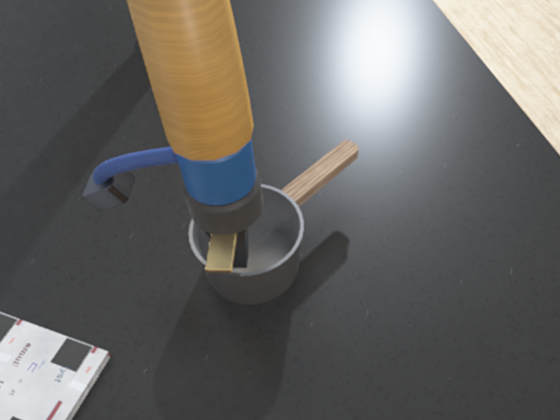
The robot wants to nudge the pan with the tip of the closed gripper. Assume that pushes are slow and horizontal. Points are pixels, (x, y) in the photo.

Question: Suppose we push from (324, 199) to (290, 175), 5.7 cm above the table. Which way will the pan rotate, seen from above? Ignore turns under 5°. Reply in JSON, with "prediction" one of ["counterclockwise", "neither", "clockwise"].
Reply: {"prediction": "counterclockwise"}
